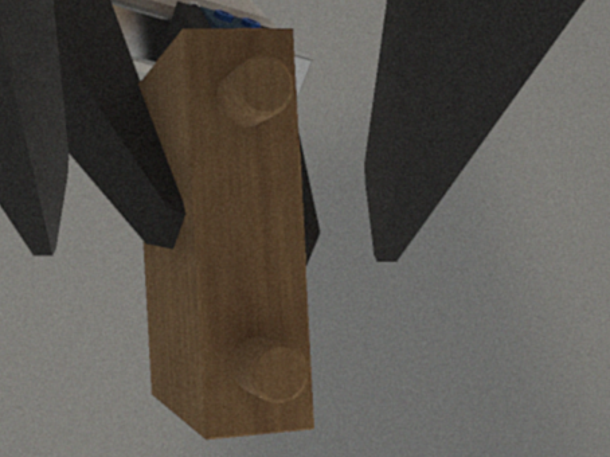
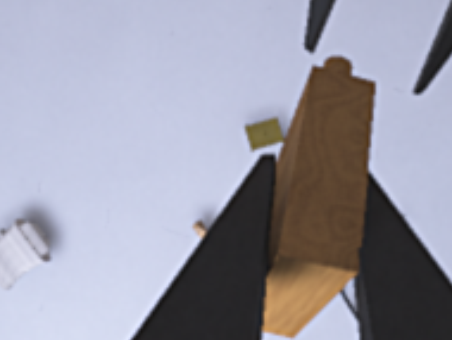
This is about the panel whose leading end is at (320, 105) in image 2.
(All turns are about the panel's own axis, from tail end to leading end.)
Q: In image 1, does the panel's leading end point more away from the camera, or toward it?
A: Toward
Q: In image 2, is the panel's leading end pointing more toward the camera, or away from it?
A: Away
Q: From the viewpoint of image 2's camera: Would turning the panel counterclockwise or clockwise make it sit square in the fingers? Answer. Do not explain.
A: Counterclockwise
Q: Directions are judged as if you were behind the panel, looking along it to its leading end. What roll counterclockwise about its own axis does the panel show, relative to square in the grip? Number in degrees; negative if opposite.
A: -14
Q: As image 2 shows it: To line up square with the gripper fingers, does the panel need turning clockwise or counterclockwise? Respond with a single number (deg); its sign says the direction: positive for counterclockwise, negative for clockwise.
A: +14
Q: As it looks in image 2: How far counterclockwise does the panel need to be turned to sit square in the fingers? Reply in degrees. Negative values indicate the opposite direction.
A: +14
